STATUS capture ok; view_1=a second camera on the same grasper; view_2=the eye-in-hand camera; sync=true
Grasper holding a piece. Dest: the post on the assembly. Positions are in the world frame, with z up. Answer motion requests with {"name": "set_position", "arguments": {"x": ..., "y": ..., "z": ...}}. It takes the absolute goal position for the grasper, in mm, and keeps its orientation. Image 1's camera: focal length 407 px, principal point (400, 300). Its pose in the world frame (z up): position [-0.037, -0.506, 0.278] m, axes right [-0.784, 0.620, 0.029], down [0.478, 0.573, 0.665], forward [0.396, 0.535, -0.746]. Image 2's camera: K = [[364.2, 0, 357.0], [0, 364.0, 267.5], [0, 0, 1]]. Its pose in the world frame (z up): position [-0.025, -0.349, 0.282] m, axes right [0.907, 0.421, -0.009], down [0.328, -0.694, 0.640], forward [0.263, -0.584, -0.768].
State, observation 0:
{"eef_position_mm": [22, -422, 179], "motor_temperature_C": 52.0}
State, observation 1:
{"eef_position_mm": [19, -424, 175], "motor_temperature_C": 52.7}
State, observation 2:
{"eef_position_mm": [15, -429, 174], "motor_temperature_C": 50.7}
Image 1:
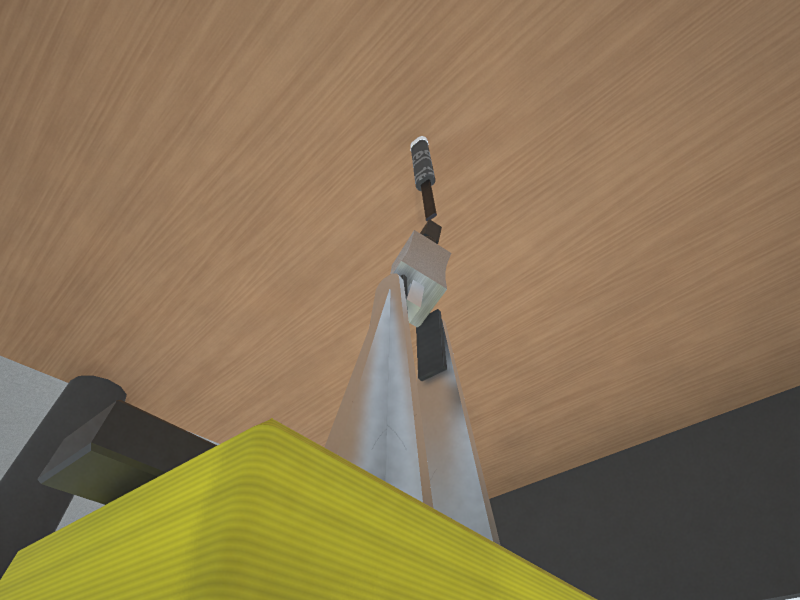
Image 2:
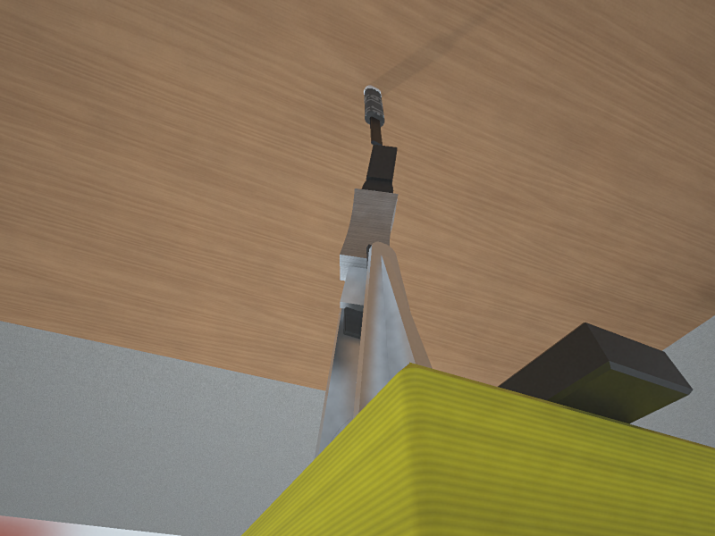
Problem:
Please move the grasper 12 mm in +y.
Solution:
{"name": "set_position", "arguments": {"x": 15, "y": -417, "z": 174}}
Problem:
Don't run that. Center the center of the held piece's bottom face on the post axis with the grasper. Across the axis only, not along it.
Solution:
{"name": "set_position", "arguments": {"x": 12, "y": -430, "z": 174}}
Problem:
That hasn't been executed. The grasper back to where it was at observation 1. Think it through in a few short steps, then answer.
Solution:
Now at [15, -429, 174]
Move by [4, 5, 1]
x: 15 + 4 = 19
y: -429 + 5 = -424
z: 174 + 1 = 175
Answer: {"name": "set_position", "arguments": {"x": 19, "y": -424, "z": 175}}
